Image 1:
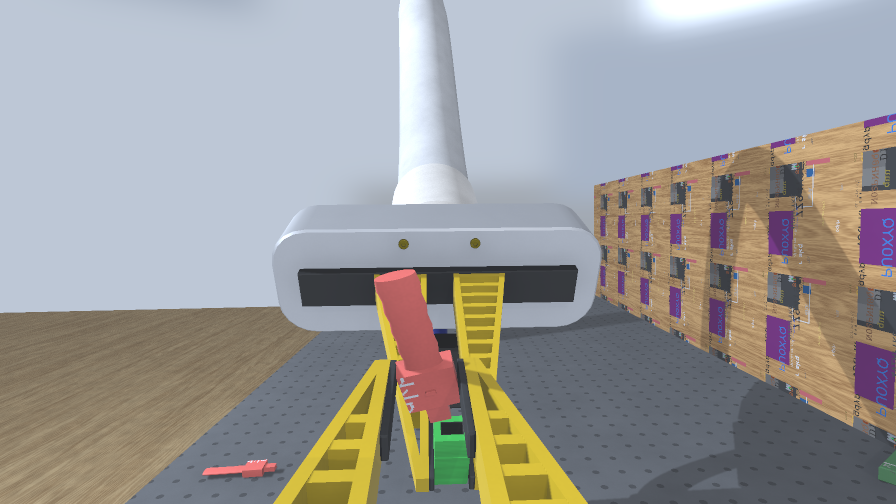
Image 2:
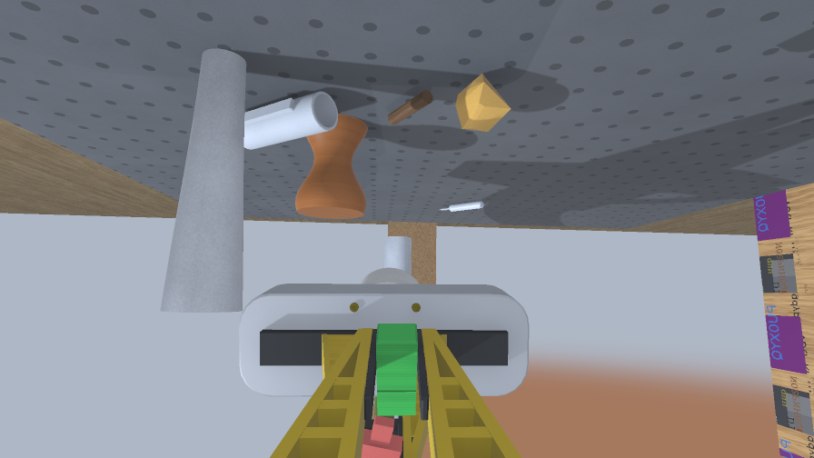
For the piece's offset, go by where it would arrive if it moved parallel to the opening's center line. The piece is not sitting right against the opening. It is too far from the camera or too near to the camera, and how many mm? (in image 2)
Too far from the camera, by 1.7 mm.
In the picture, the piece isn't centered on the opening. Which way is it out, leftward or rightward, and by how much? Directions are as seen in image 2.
Leftward, 3.3 mm
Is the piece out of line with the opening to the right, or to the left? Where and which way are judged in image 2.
left
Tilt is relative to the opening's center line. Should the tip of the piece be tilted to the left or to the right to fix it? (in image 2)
The tip should be tilted to the left.
